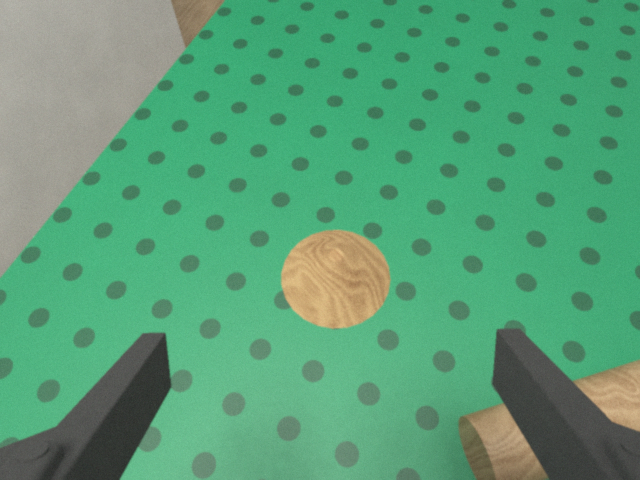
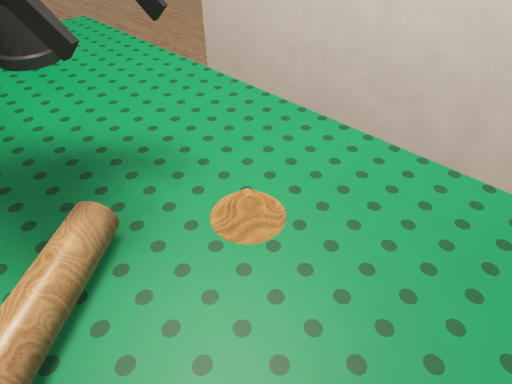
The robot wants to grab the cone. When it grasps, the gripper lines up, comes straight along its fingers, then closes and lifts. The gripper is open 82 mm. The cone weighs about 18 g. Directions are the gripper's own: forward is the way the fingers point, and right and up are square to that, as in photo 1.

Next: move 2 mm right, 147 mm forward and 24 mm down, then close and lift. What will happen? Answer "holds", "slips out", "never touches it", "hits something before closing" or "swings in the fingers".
slips out
